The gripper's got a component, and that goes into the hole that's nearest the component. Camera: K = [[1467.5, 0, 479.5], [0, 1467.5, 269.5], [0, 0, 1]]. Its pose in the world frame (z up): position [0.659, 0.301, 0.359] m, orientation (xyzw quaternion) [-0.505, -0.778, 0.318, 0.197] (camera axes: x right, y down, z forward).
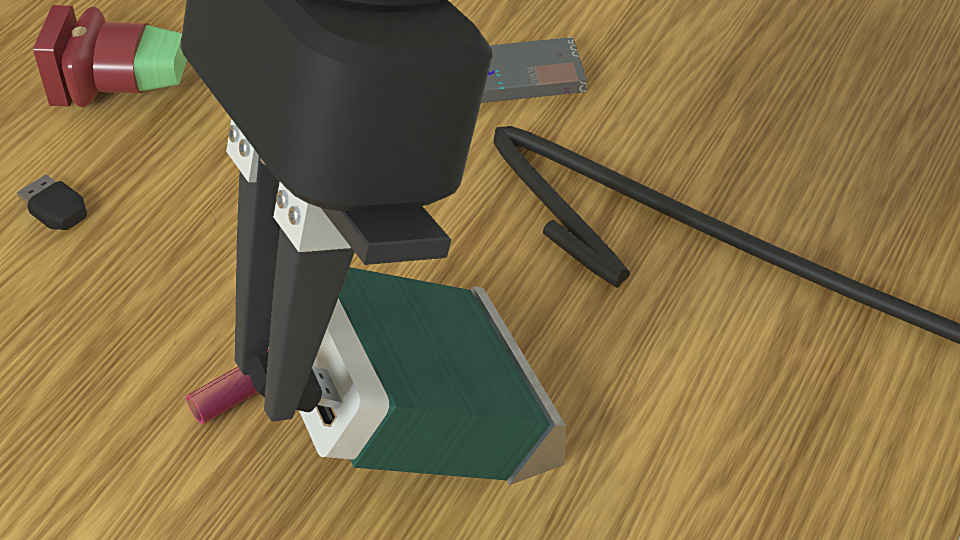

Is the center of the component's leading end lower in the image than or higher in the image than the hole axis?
higher

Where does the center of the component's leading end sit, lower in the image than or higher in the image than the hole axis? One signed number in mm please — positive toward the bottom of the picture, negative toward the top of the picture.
-5

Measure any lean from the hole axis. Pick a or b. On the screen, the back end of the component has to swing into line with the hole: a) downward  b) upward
a

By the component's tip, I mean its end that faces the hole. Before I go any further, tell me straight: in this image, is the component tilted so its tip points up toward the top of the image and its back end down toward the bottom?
No

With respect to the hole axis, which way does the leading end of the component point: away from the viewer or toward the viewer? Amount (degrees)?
away, 4.0 deg

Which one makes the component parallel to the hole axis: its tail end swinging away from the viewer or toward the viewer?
away

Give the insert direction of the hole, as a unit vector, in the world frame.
[-0.61, 0.55, -0.57]

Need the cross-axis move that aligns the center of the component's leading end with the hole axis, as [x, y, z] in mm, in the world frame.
[2.6, -2.3, -4.9]

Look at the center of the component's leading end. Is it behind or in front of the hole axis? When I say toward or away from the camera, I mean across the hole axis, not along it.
in front

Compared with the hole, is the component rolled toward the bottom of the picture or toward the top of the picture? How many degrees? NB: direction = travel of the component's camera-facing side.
down, 0.3 deg

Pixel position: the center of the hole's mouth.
[323, 405]

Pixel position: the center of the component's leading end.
[331, 391]

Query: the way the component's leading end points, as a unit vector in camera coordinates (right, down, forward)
[0.70, 0.24, 0.67]

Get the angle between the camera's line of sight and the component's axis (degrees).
52.2 deg

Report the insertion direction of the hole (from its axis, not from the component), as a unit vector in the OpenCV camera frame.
[0.76, 0.15, 0.63]

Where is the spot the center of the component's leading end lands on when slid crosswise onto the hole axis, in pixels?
[322, 405]

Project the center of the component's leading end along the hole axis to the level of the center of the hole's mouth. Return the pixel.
[332, 391]

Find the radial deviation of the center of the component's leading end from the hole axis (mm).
6 mm
